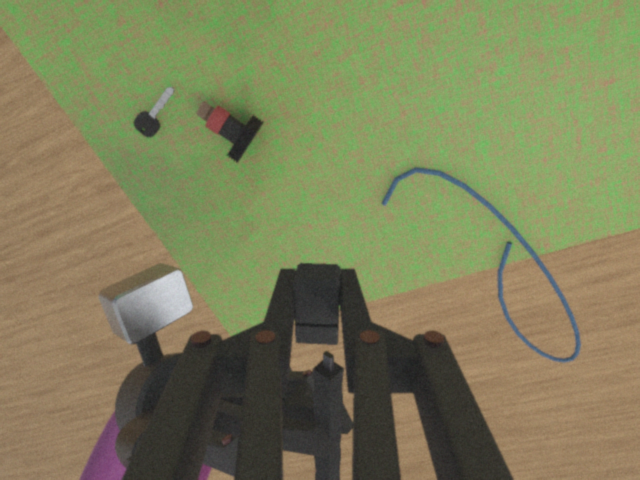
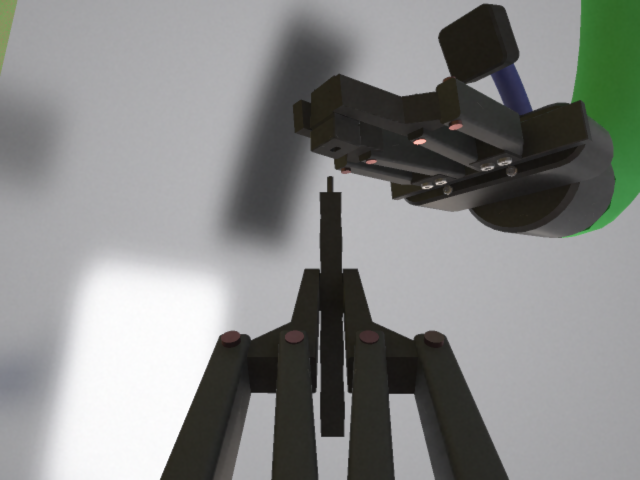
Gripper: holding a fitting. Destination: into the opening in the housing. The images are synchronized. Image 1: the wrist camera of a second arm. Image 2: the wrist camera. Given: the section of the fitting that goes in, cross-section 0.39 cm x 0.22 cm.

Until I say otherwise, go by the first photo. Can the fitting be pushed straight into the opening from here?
Not yet. Roll the fitting 37° clockwise, as seen from its tail end. Shift the fitting 3 mm left and 1 mm away from the camera. Then push it straight in.
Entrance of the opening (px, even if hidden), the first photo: [317, 332]
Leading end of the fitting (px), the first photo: [328, 354]
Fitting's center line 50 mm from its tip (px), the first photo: [327, 447]
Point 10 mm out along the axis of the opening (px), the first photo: [318, 354]
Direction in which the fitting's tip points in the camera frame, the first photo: [-0.01, -0.88, -0.48]
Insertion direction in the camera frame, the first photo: [-0.01, -0.88, -0.48]
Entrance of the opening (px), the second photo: [335, 149]
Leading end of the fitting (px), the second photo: [330, 178]
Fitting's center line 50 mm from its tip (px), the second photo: [331, 326]
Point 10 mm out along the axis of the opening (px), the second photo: [335, 176]
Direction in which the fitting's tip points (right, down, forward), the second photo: [0.00, -0.97, 0.23]
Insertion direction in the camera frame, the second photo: [0.00, -0.97, 0.23]
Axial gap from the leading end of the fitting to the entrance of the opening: 9 mm
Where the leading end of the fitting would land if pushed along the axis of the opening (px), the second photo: [330, 153]
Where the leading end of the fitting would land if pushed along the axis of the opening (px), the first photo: [328, 333]
